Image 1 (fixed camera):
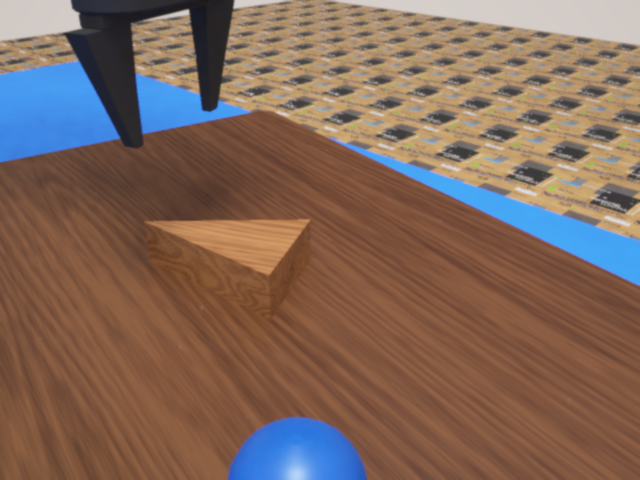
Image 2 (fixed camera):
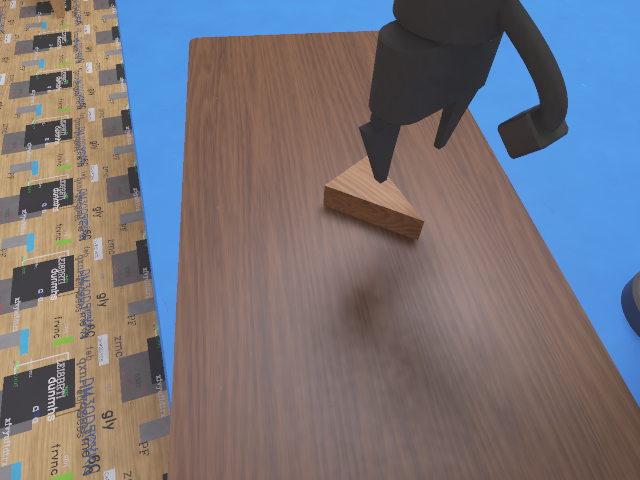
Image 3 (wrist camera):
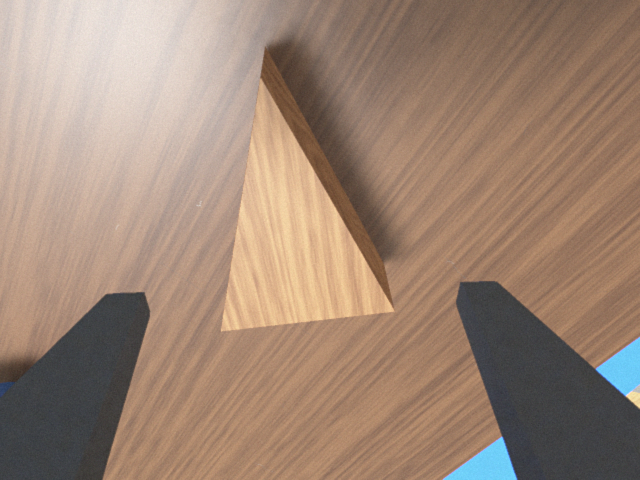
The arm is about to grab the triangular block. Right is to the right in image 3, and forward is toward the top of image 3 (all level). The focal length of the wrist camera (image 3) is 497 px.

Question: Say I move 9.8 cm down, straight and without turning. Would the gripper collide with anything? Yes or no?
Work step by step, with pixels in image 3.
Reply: Path of the gripper's tip: (304, 296) to (298, 102)
Height above the table: 8.6 cm to -1.3 cm
After 8.6 cm, a finger hits the table at (389, 121).
Answer: Yes

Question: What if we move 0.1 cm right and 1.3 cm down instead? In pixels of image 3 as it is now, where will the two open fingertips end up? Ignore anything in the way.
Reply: (165, 259) and (447, 251)
